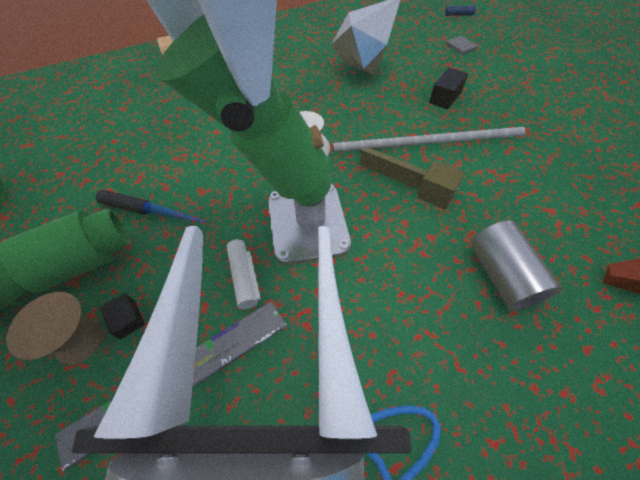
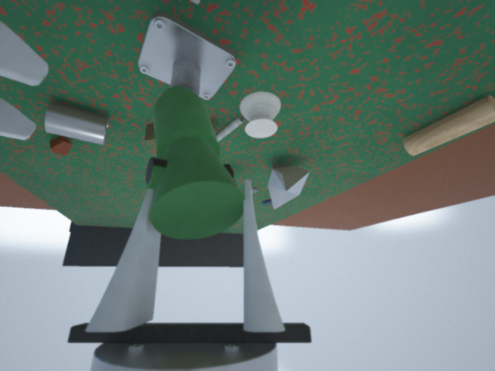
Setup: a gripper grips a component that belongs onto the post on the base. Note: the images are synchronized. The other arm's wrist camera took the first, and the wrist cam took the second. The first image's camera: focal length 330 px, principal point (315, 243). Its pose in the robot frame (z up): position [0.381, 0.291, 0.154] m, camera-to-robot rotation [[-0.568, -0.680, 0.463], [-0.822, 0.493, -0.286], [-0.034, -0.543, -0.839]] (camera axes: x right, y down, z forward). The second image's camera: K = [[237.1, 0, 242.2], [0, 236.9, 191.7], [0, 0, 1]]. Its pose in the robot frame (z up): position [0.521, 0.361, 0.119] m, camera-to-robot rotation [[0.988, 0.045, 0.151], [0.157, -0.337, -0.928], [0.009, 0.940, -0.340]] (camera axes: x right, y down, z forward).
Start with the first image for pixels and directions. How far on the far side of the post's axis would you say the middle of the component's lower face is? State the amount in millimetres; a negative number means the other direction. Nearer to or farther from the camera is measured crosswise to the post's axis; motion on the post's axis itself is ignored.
-2.6

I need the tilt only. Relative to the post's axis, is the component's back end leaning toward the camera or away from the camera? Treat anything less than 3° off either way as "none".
none

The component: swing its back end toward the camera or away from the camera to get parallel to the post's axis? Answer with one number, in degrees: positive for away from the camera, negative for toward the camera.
1

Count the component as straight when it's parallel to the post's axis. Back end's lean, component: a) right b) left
b

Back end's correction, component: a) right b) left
a

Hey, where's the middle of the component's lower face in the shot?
(312, 188)

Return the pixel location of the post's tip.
(309, 194)

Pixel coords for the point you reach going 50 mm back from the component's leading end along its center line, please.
(267, 129)

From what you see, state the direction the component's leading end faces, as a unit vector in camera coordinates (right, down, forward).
[0.44, 0.46, 0.77]

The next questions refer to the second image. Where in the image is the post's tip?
(184, 94)

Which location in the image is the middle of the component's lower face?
(179, 103)

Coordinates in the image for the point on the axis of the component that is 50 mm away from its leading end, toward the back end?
(187, 148)

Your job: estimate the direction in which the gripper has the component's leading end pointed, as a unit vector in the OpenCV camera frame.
[-0.27, -0.75, 0.61]

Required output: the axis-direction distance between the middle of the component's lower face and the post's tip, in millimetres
8.0 mm

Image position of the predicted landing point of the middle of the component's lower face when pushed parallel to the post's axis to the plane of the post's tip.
(179, 94)

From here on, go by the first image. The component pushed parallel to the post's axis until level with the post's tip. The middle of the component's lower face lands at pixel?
(312, 196)

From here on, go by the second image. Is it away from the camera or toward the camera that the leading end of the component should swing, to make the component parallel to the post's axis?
toward
